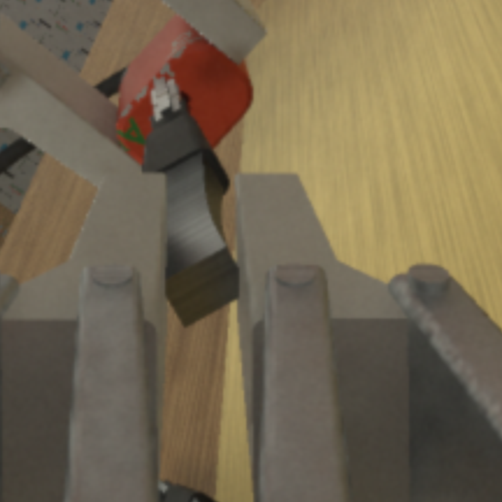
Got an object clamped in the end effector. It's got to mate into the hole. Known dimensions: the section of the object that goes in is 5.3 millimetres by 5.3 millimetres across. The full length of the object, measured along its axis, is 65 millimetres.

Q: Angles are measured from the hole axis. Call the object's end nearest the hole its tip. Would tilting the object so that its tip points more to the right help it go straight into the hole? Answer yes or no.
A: yes

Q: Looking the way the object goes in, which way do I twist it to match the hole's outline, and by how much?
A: Counterclockwise, 20°

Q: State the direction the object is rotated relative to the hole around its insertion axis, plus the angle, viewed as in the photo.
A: clockwise, 20°

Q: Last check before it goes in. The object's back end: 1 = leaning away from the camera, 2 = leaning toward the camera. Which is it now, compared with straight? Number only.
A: 1

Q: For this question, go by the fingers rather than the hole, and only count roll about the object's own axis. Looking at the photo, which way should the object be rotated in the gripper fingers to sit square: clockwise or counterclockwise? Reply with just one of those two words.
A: clockwise

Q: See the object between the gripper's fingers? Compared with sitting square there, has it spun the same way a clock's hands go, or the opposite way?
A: It has spun the opposite way to a clock's hands, by 27°.

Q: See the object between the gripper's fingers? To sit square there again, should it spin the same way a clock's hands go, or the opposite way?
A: It should spin the same way as a clock's hands, by 27°.

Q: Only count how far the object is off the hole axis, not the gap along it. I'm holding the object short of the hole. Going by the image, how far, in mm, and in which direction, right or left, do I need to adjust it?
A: 2.7 mm, right

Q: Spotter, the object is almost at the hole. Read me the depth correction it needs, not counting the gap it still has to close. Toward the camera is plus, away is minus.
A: -5.8 mm

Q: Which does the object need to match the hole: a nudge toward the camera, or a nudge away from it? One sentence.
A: It needs a nudge away from the camera.

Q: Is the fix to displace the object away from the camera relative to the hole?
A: Yes
